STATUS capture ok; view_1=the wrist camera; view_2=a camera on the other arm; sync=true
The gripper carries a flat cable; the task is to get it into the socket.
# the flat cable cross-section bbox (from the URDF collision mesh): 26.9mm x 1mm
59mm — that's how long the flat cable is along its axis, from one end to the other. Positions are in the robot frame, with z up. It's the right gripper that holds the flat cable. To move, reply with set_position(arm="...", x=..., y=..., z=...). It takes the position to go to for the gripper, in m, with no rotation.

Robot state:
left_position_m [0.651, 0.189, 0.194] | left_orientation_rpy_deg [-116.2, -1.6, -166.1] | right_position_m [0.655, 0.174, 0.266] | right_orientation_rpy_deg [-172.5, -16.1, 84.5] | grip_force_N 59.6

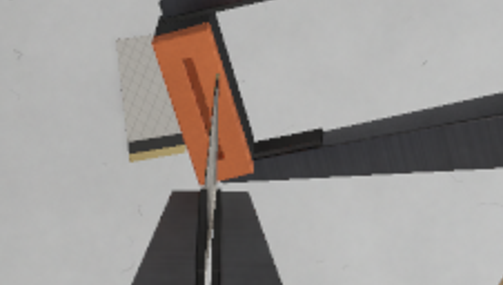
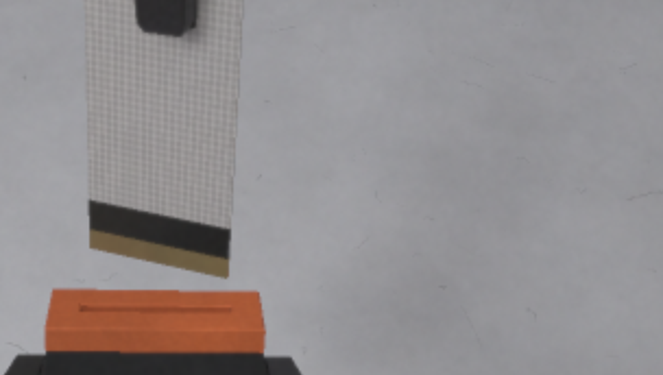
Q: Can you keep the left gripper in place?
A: set_position(arm="left", x=0.651, y=0.189, z=0.194)
